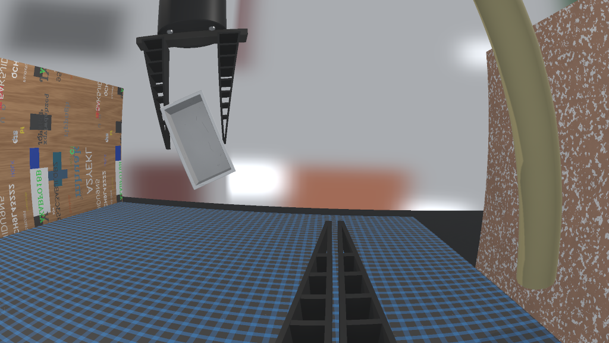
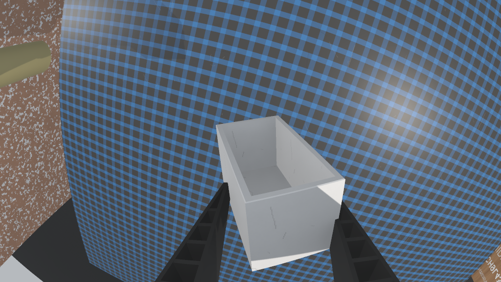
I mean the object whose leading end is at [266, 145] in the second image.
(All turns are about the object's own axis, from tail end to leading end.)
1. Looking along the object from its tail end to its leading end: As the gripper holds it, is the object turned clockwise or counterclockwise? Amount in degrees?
19° clockwise
